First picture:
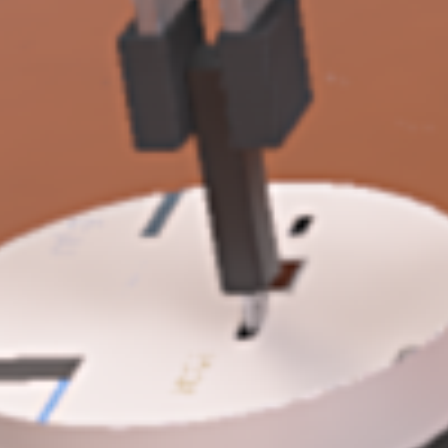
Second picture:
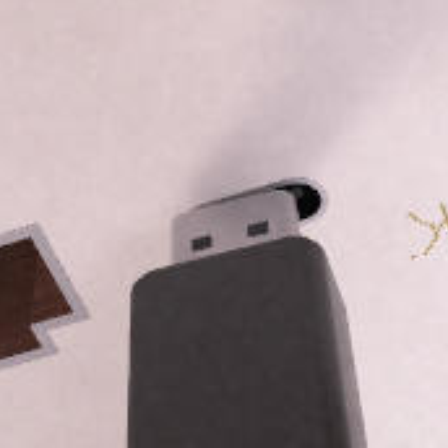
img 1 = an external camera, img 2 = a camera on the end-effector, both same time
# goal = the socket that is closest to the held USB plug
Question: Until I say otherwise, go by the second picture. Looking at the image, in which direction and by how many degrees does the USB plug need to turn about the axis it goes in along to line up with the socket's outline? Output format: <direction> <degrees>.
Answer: counterclockwise 3.3

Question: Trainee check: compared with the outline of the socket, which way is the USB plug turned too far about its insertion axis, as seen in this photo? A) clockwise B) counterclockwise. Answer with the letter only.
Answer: A

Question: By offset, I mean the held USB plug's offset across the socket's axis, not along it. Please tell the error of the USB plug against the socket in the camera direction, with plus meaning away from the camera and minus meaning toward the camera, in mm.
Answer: -1.1 mm

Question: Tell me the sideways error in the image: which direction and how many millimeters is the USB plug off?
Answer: Left, 1.4 mm

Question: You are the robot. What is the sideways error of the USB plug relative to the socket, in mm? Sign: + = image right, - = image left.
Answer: -1.4 mm
